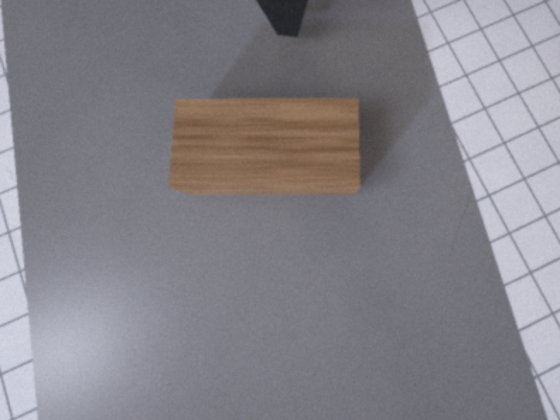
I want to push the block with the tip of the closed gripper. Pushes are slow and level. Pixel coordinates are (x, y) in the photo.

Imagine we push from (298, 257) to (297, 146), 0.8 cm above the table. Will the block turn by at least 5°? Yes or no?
Yes
